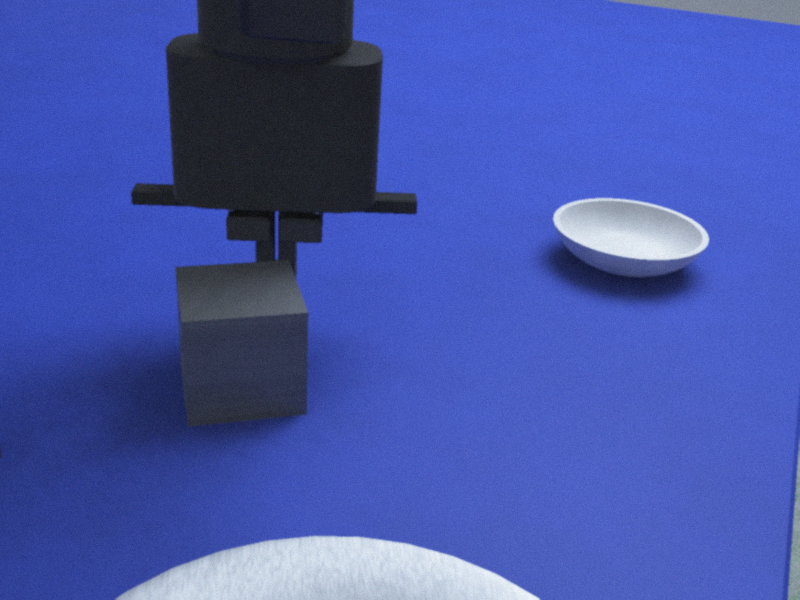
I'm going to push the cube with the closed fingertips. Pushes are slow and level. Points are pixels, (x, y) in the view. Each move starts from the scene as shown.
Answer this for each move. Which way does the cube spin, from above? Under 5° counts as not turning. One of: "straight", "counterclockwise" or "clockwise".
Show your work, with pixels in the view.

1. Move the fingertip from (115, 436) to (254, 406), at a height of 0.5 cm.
Center of mass: (240, 340)
Looking along the push, its line passes 2.1 cm right of the center of mass.
Pushing on the right turns it counterclockwise.
Answer: counterclockwise

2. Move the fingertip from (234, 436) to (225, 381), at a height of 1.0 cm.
Center of mass: (240, 340)
Looking along the push, its line passes 0.7 cm left of the center of mass.
Pushing on the left turns it clockwise.
Answer: clockwise

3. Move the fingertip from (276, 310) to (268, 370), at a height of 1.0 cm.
Center of mass: (240, 340)
Looking along the push, its line passes 1.1 cm left of the center of mass.
Pushing on the left turns it clockwise.
Answer: clockwise

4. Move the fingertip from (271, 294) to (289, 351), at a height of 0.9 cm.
Center of mass: (240, 340)
Looking along the push, its line passes 2.1 cm left of the center of mass.
Pushing on the left turns it clockwise.
Answer: clockwise

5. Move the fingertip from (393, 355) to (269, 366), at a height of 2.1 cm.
Center of mass: (240, 340)
Looking along the push, its line passes 1.9 cm left of the center of mass.
Pushing on the left turns it clockwise.
Answer: clockwise

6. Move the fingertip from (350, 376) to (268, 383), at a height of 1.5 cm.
Center of mass: (240, 340)
Looking along the push, its line passes 2.2 cm left of the center of mass.
Pushing on the left turns it clockwise.
Answer: clockwise
